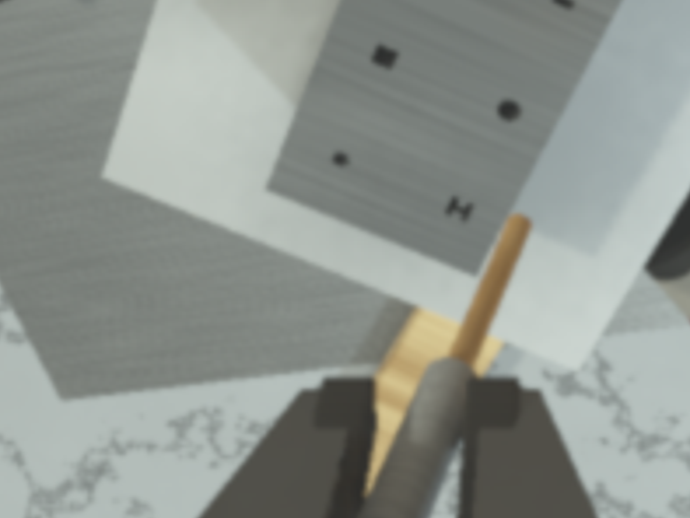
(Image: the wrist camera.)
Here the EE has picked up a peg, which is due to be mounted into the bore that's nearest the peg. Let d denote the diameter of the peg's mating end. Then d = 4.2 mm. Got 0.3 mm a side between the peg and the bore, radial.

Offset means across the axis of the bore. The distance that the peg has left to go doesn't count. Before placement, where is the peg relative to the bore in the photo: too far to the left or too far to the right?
It's too far to the right.
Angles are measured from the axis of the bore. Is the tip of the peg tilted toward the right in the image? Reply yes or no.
yes
